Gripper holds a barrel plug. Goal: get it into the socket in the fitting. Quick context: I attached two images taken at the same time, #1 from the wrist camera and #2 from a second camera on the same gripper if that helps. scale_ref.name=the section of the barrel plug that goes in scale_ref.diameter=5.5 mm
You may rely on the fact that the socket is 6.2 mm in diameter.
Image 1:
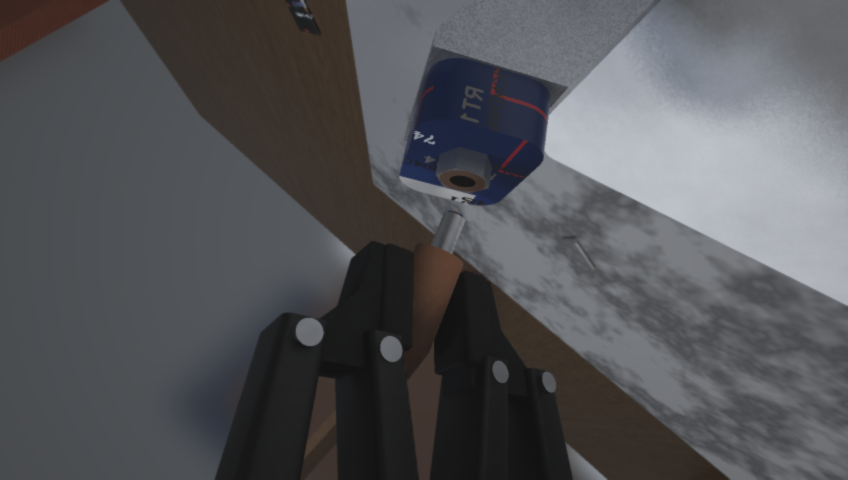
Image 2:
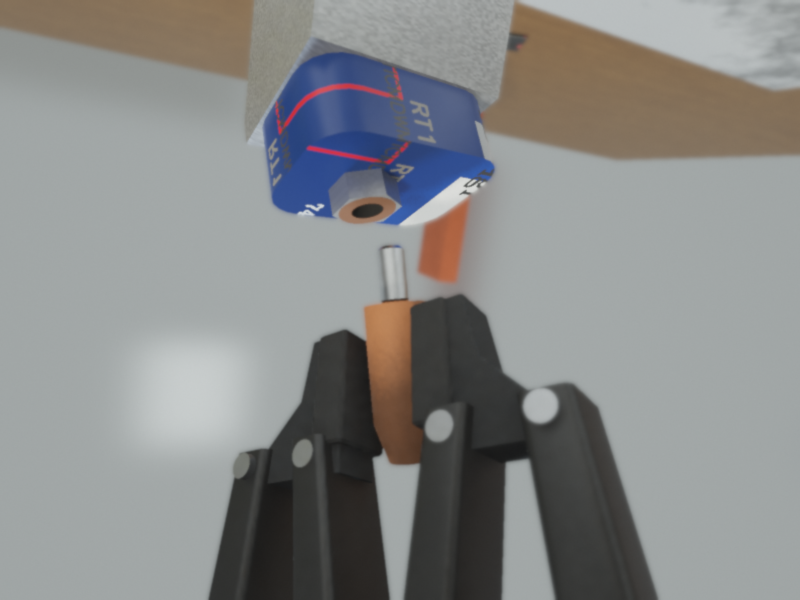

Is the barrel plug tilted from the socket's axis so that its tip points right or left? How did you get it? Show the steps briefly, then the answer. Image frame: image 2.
Tip at (389, 246)
30 mm back along its center line: (405, 407)
If it were straight, that would be at (420, 406)
The difference has a component of 15.4 px left
At about 5.63 px/mm, that's 15.4 / 5.63 = 2.7 mm
Its rear end leans asin(2.7 / 30) = 5° that way, so its tip points right
=> right

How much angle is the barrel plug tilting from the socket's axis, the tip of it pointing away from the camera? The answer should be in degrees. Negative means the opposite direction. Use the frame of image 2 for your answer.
-10

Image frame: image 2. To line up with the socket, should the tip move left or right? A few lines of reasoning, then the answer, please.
Tip at (389, 246), socket at (367, 210)
Gap along the axis ≈ 7.3 mm
Pushed straight in, it lands at (383, 211)
Its miss has a component of 15.3 px right
Scale that way ≈ 5.23 px/mm
Offset = 15.3 / 5.23 = 2.9 mm
=> left

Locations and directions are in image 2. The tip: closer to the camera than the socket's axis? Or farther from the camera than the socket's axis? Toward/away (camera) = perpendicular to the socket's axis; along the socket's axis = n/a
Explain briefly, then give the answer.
Image 2: tip at (389, 246), socket at (367, 210)
Image 1: tip at (455, 214), socket at (462, 181)
Let g be the gap along the axis, d the offset away from image 2's camera, and s the offset to the right in image 2
s ≈ 2.9 mm
In image 2 it looks 7.3 mm out along the axis: 0.9 g + 0.43 d - 0.01 s = 7.3
In image 1 it looks -0.2 mm across the axis (right is positive): -0.91 d + 0.42 s = -0.2
Solving: g = 7.4 mm, d = 1.6 mm
=> farther
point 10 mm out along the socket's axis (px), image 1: (455, 220)
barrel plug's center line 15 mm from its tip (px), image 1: (432, 270)
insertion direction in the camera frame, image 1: [0.19, -0.94, 0.28]
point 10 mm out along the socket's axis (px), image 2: (376, 259)
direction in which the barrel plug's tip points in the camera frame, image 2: [-0.10, -0.99, 0.10]
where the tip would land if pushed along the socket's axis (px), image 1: (460, 186)
